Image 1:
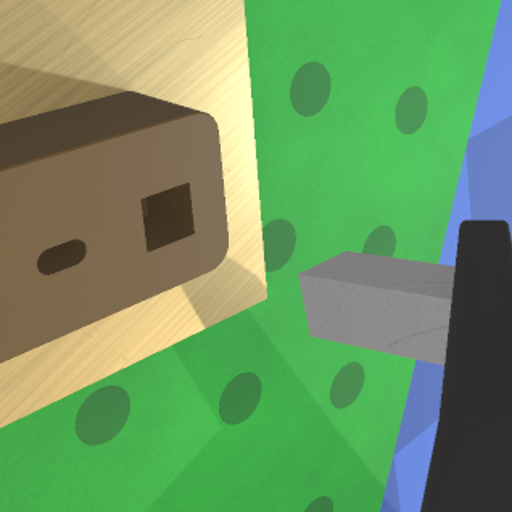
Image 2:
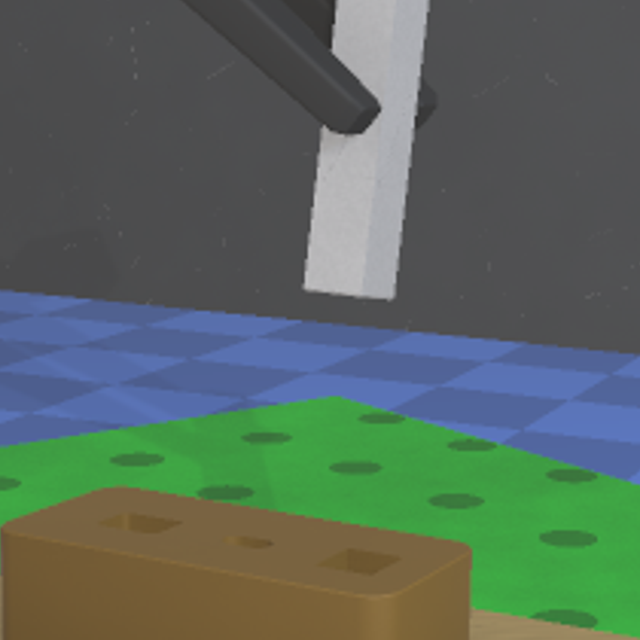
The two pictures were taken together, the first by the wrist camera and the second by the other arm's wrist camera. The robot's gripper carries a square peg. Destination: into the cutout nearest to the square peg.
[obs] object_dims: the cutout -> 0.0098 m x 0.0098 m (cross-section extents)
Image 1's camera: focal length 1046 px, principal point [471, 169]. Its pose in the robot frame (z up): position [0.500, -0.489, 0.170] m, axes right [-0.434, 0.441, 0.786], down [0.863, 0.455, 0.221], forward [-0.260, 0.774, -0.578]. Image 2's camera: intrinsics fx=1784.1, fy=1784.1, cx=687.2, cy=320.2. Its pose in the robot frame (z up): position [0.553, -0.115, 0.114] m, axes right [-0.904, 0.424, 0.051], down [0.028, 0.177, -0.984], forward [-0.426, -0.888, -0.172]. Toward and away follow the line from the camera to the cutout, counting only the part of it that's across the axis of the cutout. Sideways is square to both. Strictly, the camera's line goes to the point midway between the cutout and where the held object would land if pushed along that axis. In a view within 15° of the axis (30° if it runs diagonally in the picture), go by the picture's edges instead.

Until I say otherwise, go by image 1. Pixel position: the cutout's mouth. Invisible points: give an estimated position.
[168, 217]
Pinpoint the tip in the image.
[326, 292]
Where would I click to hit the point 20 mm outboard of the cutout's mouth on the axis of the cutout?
[246, 247]
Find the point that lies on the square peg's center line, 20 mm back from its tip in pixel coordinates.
[429, 311]
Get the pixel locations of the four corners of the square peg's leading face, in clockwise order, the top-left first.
[296, 273], [344, 250], [355, 310], [308, 335]
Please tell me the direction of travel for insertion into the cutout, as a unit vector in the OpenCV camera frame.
[-0.79, -0.22, 0.58]
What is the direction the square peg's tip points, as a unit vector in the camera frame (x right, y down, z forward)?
[-0.78, -0.05, 0.63]
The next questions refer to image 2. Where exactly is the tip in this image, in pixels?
[348, 295]
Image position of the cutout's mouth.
[359, 561]
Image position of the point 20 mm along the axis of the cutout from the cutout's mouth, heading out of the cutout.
[362, 433]
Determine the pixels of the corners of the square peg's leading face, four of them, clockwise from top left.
[303, 289], [337, 293], [393, 300], [361, 297]
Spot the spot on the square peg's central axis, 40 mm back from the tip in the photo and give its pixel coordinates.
[380, 26]
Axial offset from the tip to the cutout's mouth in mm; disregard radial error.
40.7 mm
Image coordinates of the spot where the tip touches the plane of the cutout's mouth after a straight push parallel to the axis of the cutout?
[344, 559]
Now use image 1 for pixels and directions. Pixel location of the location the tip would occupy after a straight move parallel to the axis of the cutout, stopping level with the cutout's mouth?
[156, 223]
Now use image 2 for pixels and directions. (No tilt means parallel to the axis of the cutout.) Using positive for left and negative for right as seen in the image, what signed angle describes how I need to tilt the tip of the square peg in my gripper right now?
-5°
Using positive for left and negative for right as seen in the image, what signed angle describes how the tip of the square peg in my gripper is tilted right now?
5°
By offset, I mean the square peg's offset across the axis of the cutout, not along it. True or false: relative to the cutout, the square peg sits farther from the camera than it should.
True
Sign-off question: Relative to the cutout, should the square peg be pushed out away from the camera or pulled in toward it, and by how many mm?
In toward the camera, 1.0 mm
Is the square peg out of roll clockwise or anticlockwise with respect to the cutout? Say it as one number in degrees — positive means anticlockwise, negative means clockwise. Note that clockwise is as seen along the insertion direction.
0
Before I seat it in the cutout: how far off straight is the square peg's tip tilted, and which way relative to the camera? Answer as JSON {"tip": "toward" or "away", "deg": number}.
{"tip": "toward", "deg": 9}
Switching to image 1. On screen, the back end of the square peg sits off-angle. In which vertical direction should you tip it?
Down
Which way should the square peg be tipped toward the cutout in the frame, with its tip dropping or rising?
rising
